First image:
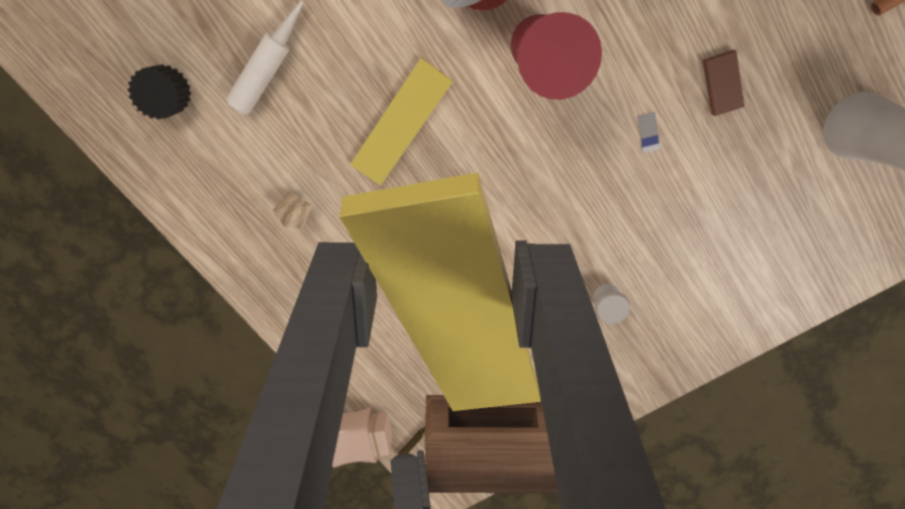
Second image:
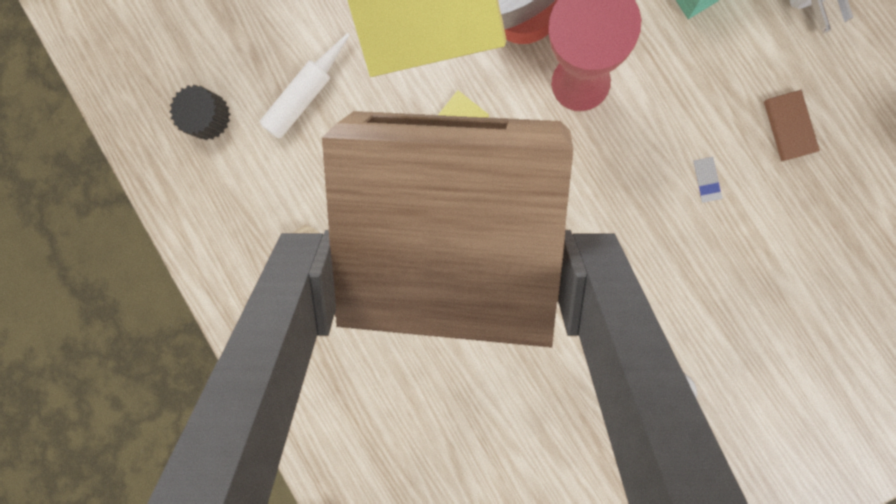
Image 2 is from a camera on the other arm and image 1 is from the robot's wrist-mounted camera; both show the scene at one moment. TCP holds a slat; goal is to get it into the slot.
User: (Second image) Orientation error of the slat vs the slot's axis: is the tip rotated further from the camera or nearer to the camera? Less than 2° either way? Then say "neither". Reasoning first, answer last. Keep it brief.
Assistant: If it were straight, the slat would be seen about 83° from end-on
It's seen about 82° from end-on
Its back end leans 83 - 82 = 1° nearer to the camera, so its tip points further from the camera
Final answer: neither
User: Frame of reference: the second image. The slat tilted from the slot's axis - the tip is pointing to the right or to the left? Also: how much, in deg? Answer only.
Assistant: Right, 15°
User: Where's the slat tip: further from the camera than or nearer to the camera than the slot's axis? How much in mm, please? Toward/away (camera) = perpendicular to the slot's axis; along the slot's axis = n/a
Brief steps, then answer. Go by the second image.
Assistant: The second image: tip at [437, 60], slot at [436, 121]
The first image: tip at [495, 398], slot at [493, 416]
Let g be the gap along the axis, d the offset away from the second image's camera, and s the offset to the right in the second image
s ≈ 0.1 mm
In the second image it looks 10.8 mm out along the axis: 0.97 g + 0.22 d = 10.8
In the first image it looks 5.1 mm out along the axis: 0.44 g + 0.84 d + 0.3 s = 5.1
Solving: g = 11.1 mm, d = 0.2 mm
Final answer: Further, 0.2 mm
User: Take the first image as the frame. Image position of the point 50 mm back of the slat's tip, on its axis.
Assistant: [455, 303]
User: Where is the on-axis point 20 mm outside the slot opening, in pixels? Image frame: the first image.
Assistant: [498, 383]
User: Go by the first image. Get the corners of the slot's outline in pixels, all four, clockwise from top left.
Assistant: [448, 406], [536, 407], [538, 427], [448, 426]
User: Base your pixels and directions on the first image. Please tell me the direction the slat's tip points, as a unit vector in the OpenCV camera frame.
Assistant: [0.23, 0.60, 0.77]
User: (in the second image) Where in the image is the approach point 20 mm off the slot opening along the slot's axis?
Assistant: [437, 6]
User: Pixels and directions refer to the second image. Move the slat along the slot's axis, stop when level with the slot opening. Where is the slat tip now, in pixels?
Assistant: [437, 121]
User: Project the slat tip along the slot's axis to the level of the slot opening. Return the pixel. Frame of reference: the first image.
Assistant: [493, 416]
